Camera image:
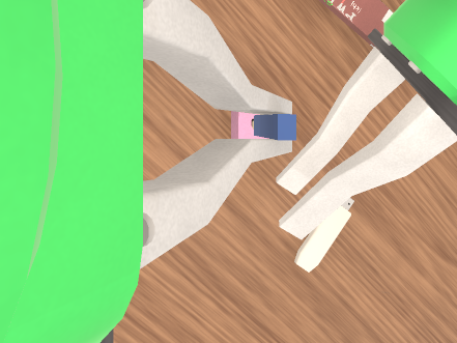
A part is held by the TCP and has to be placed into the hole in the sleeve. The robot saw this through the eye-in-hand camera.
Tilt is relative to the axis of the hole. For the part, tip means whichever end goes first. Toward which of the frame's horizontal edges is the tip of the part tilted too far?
Toward the top edge
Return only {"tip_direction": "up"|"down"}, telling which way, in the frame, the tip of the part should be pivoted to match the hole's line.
{"tip_direction": "down"}
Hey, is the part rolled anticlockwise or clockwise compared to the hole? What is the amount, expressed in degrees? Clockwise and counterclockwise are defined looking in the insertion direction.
Hard to tell from this view: probably between 26° clockwise and 6° anticlockwise. A closer look or another angle would help.
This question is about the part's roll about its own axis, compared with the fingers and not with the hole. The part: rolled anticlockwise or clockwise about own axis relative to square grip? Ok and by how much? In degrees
Hard to tell from this view: somewhere between 22° clockwise and 9° anticlockwise. A closer look or another angle would help.
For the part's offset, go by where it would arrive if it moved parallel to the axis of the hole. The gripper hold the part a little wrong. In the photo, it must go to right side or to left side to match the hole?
Right side
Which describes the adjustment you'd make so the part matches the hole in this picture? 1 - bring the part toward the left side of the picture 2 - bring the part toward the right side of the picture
2
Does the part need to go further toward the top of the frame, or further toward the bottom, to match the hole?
Further toward the top
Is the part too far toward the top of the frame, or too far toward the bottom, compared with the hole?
Too far toward the bottom
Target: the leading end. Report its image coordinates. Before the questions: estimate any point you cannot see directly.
(255,125)
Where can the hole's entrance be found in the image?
(254,122)
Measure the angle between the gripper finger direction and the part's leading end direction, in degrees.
37
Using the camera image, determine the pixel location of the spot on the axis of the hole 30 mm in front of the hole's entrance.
(268,120)
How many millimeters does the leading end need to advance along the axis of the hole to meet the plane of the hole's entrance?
Unclear from nearly end-on: about 20 to 40 mm. A side view would help.
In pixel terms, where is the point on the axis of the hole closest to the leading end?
(266,120)
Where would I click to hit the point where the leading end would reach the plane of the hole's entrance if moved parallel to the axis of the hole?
(244,126)
